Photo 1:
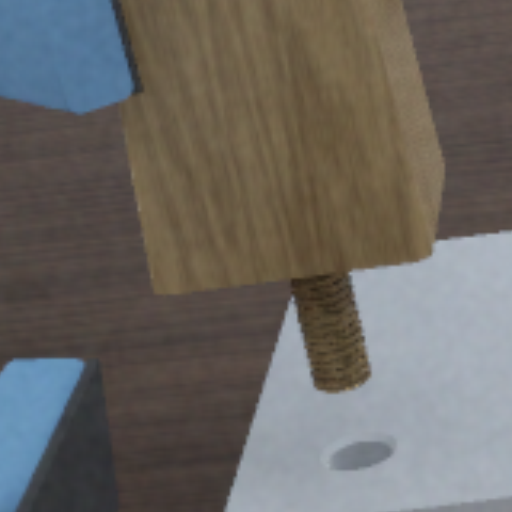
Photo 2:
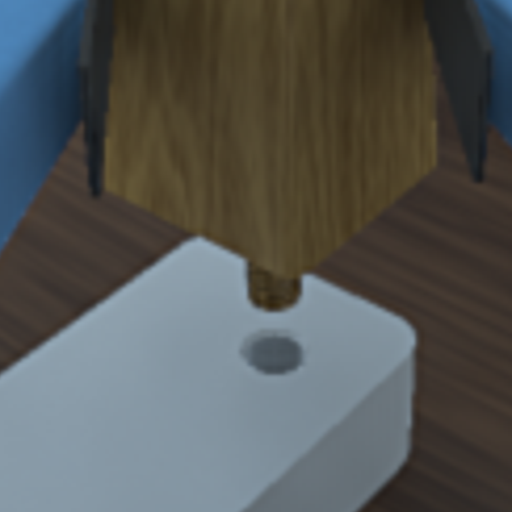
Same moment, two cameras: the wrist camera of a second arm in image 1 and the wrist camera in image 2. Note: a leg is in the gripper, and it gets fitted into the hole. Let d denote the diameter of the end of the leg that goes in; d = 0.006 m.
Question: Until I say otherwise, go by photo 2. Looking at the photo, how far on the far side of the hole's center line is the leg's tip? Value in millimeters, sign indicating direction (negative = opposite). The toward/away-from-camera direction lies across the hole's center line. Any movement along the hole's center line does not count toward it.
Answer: 0.0
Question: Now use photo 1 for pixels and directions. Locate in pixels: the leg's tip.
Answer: (342, 380)
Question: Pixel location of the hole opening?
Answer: (359, 451)
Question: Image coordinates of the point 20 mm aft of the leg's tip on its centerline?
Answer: (300, 192)
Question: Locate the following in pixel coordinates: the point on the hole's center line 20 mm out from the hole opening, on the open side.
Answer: (318, 271)
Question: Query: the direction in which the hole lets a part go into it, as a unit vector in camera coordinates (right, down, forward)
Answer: [0.11, 0.88, 0.47]
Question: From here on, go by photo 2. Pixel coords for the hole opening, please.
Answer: (275, 350)
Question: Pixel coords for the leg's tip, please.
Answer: (274, 296)
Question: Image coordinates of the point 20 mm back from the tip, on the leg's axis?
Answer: (271, 145)
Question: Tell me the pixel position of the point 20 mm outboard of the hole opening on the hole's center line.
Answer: (272, 210)
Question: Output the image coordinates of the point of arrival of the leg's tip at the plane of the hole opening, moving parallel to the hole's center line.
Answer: (275, 350)
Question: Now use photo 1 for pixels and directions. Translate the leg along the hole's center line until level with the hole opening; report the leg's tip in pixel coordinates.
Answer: (359, 451)
